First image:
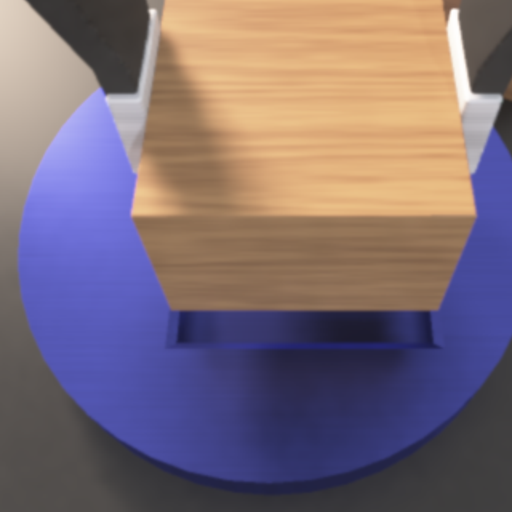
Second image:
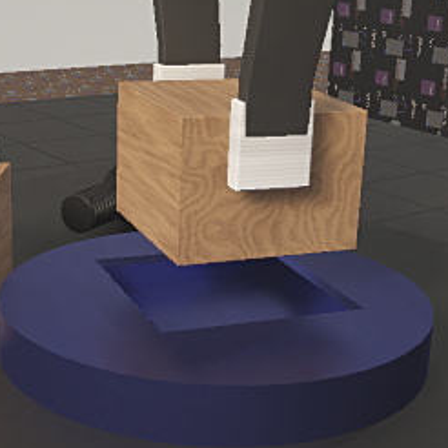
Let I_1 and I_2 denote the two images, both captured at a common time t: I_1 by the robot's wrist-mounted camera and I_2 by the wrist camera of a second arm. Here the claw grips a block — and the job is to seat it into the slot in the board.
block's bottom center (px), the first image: (304, 195)
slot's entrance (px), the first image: (304, 224)
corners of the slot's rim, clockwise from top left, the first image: (197, 128), (412, 128), (435, 340), (174, 340)
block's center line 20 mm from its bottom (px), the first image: (304, 146)
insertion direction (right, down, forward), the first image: [0.00, 0.56, 0.83]
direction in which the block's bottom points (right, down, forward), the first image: [0.00, 0.57, 0.82]
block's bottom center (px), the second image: (231, 228)
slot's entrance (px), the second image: (223, 283)
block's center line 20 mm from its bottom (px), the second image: (234, 164)
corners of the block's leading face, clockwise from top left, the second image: (116, 210), (274, 198), (355, 249), (177, 266)
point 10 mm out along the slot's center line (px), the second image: (224, 252)
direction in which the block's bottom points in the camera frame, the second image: [-0.05, 0.95, 0.31]
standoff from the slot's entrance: 17.4 mm
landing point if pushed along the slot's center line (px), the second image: (228, 282)
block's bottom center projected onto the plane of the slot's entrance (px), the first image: (304, 230)
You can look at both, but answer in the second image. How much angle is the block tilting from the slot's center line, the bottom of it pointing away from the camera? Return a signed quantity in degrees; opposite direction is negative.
0.3
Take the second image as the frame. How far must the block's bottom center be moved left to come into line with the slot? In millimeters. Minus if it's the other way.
1.6
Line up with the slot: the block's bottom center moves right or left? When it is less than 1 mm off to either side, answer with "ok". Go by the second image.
left
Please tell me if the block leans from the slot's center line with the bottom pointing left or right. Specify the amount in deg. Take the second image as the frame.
0.1° right
